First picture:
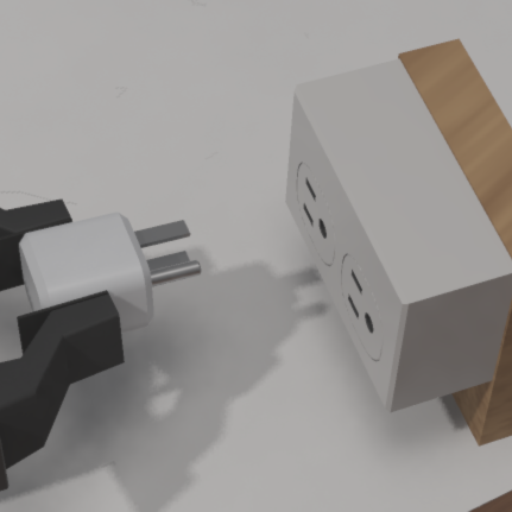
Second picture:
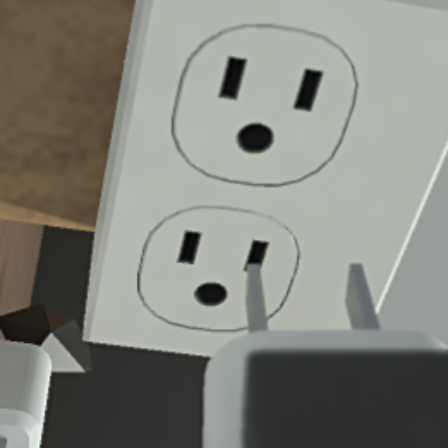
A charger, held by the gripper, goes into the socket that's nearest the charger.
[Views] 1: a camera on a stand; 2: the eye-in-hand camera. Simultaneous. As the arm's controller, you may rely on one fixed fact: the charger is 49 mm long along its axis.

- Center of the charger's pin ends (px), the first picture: [193, 254]
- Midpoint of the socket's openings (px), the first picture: [315, 214]
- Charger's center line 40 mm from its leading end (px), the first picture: [62, 286]
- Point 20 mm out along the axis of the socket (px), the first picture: [254, 231]
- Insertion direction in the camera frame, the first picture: [0.91, -0.25, 0.34]
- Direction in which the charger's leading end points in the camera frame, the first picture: [0.92, -0.22, 0.32]
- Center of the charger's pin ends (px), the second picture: [299, 311]
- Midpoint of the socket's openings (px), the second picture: [263, 110]
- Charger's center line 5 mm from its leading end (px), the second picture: [304, 340]
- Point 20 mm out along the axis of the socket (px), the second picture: [274, 184]
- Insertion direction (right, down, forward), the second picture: [0.00, -0.53, 0.85]
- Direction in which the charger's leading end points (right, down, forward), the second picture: [-0.01, -0.50, 0.87]
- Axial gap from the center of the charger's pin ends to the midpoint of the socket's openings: 41.0 mm
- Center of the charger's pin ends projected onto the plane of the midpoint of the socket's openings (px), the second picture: [270, 130]
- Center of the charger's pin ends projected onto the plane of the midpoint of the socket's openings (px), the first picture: [320, 219]

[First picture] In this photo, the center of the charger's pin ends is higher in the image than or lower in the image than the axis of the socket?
Lower

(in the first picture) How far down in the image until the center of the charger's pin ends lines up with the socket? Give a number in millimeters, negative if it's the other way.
-1.9

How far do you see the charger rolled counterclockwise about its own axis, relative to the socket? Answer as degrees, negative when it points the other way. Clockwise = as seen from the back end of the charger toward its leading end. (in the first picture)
11

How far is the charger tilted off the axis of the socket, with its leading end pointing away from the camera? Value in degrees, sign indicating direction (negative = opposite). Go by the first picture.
-1

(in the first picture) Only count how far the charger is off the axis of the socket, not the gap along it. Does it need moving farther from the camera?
Yes.

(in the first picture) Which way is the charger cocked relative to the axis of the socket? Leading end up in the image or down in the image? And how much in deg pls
Down, 2°
